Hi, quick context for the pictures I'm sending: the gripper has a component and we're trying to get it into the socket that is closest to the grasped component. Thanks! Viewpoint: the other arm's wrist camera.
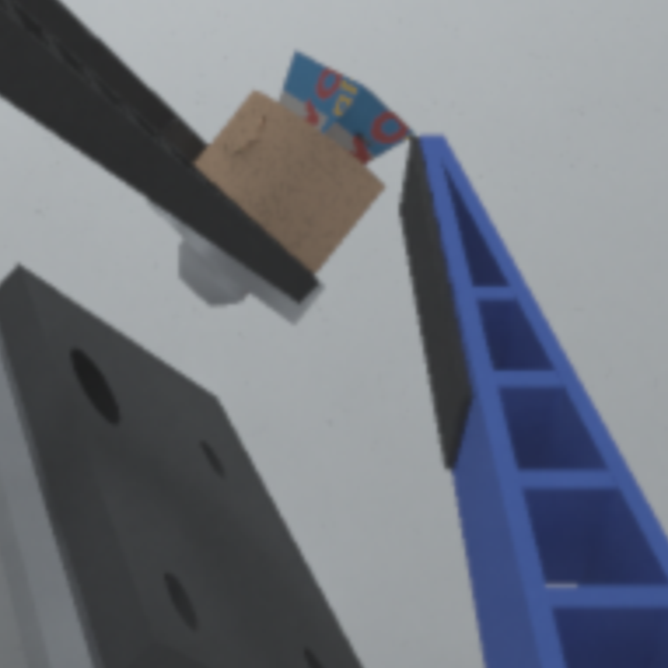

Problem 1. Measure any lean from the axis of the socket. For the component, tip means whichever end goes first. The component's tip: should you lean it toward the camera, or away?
away
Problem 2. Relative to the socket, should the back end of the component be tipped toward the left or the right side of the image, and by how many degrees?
Toward the right side, 5 degrees
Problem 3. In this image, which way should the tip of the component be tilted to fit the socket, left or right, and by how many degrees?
Left, 5 degrees
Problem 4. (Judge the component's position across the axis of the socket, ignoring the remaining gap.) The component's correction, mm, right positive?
-1.7 mm
